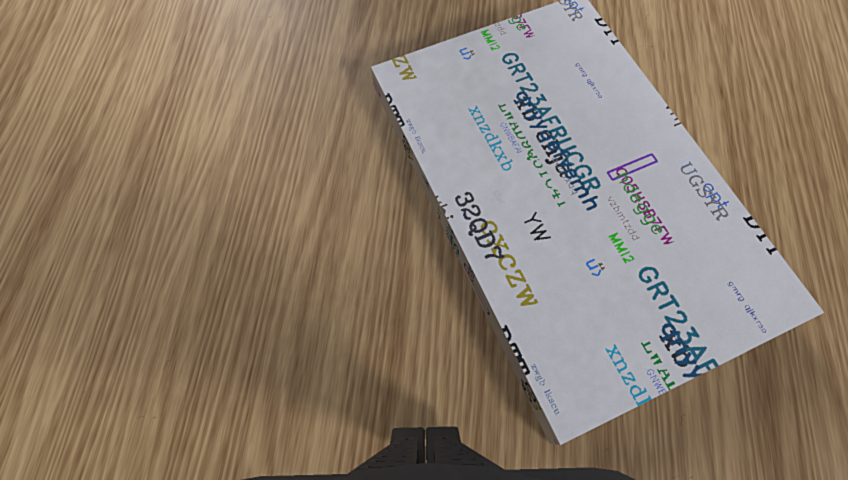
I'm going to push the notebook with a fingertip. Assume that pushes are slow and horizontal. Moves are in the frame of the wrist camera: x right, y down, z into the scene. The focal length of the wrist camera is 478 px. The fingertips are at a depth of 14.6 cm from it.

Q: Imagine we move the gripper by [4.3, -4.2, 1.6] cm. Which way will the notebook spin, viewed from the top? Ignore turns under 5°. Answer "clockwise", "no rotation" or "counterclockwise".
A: counterclockwise

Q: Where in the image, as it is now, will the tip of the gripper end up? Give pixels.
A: [551, 294]
